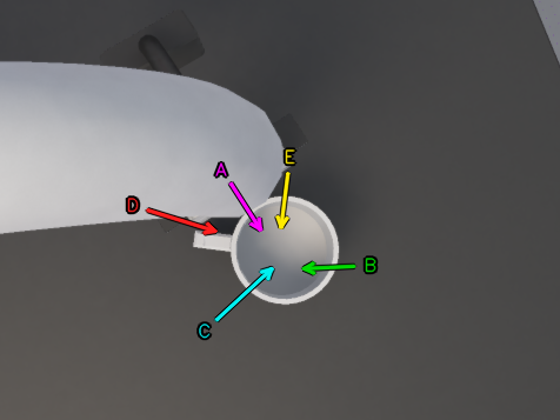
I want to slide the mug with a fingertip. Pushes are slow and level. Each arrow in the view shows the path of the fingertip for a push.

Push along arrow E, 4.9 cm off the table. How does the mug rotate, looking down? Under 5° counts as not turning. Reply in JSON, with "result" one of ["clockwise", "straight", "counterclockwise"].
{"result": "straight"}
